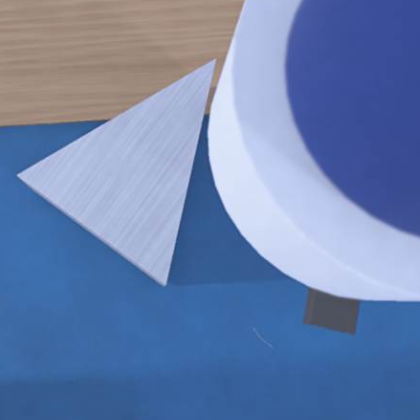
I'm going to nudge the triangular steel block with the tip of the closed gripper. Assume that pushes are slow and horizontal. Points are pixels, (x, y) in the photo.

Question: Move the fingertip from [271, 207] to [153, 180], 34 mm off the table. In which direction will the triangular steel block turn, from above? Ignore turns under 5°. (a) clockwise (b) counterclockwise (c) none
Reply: c
